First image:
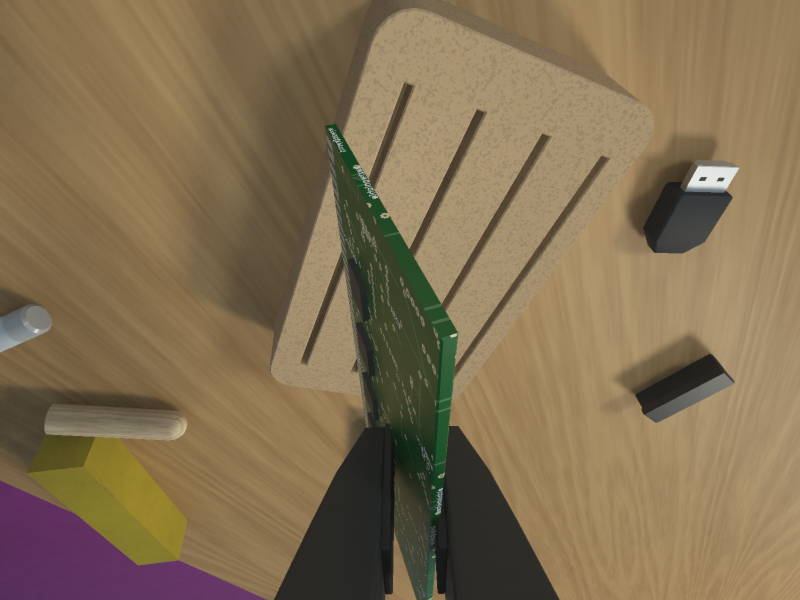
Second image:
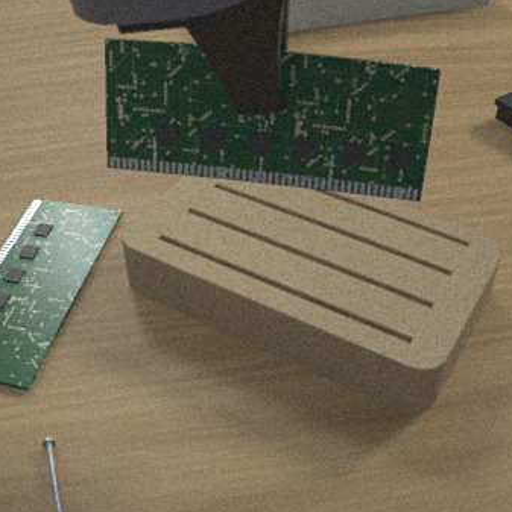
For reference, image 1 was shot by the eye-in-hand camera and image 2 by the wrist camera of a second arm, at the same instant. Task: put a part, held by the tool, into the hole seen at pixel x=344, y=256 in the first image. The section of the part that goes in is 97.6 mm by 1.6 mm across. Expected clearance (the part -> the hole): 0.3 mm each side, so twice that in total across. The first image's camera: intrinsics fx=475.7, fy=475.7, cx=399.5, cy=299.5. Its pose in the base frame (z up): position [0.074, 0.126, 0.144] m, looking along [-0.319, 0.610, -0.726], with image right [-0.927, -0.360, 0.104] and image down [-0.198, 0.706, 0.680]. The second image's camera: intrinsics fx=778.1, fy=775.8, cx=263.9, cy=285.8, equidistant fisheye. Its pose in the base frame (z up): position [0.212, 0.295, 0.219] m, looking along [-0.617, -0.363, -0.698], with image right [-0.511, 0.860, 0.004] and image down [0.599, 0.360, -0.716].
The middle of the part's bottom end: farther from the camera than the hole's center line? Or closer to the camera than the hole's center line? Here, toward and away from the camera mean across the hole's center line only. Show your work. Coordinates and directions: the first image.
The first image: leading end at (358,347), hole at (344,256)
The second image: leading end at (261,182), hole at (277,285)
Let g be the gap along the axis, d the offset away from the first image's camera, and s the offset to the right in the first image
s ≈ 2.6 mm
In the first image it looks 19.4 mm out along the axis: 0.61 g + 0.79 d - 0.01 s = 19.4
In the second image it looks 31.3 mm out along the axis: 0.72 g - 0.12 d + 0.69 s = 31.3
Solving: g = 39.9 mm, d = -6.2 mm
So: closer

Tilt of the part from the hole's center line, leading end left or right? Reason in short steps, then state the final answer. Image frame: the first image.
Leading end at (358,347)
30 mm back along its center line: (407,476)
If it were straight, that would be at (366,483)
The difference has a component of 41.4 px right
At about 5.97 px/mm, that's 41.4 / 5.97 = 6.9 mm
Its tail end leans asin(6.9 / 30) = 13° that way, so its leading end points left
So: left

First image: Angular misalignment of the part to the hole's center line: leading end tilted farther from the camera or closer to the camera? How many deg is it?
1° closer

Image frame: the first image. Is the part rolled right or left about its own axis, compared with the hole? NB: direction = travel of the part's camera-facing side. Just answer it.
left

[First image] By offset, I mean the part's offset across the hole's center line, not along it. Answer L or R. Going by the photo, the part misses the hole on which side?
R

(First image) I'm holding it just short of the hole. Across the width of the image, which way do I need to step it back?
To the left.
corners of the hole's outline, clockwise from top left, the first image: (400,92), (409,95), (307,361), (301,360)
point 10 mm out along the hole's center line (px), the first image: (344,279)
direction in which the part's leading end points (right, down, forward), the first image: [-0.33, -0.66, 0.68]
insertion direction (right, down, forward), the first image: [-0.10, -0.68, 0.73]
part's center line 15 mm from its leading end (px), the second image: (264,136)
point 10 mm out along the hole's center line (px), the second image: (278,263)
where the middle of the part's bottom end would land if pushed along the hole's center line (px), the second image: (260,277)
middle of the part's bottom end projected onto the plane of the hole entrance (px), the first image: (352,237)

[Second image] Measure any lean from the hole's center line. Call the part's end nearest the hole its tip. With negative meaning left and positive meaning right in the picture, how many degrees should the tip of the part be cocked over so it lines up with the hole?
3°

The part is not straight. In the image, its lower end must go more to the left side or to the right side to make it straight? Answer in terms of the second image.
right

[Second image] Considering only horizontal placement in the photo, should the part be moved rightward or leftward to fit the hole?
It should be moved rightward.

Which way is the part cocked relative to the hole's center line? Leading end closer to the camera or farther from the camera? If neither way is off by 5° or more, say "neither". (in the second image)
closer

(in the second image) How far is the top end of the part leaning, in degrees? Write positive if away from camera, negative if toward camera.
+13°
